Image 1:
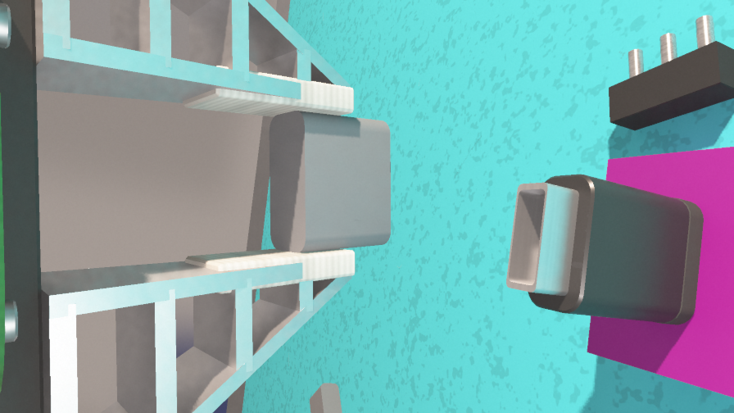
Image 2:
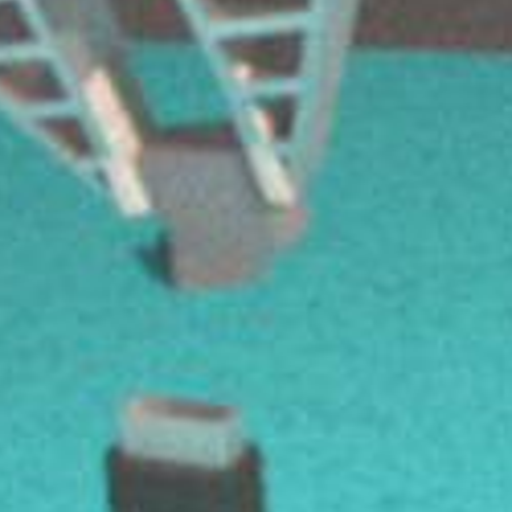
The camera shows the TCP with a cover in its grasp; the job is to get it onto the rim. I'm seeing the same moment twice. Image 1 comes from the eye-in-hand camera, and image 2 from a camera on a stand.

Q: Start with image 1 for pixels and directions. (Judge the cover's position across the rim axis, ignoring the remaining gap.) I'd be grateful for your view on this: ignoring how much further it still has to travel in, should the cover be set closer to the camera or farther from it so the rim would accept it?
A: closer
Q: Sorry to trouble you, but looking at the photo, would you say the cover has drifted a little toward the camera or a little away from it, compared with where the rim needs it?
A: away
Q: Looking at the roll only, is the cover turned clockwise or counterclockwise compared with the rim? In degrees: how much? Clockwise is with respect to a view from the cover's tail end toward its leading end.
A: 0 deg
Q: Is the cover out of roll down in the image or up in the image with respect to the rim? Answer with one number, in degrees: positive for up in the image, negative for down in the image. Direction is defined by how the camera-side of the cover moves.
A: 0
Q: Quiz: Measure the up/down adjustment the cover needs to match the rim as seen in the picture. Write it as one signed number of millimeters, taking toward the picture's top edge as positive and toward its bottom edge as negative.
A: -5.4 mm
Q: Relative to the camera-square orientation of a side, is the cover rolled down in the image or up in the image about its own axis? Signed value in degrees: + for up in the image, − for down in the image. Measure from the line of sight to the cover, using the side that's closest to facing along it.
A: 2
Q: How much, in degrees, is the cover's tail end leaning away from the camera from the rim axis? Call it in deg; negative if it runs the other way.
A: -16
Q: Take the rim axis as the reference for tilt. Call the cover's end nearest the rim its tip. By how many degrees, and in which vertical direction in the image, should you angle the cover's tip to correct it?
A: 8° down
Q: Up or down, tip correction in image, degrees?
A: Down 8°
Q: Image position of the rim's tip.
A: [526, 236]
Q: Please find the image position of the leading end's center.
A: [371, 183]
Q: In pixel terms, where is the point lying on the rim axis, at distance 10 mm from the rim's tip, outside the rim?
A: [492, 230]
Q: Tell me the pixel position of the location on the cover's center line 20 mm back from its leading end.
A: [301, 182]
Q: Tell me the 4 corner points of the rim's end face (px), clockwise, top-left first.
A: [518, 184], [548, 182], [535, 293], [505, 287]
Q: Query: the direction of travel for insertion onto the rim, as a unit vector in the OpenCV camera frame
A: [0.89, 0.16, 0.42]
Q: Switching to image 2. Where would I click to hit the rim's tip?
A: [179, 408]
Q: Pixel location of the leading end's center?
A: [242, 235]
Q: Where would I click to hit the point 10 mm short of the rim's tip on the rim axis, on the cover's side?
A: [175, 363]
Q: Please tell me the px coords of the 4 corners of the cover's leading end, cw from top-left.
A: [195, 221], [316, 212], [290, 250], [168, 258]
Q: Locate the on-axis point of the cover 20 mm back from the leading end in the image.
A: [209, 153]
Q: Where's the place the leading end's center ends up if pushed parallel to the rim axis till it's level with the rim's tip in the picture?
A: [252, 378]
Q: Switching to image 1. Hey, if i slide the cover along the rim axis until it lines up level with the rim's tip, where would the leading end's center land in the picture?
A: [478, 204]
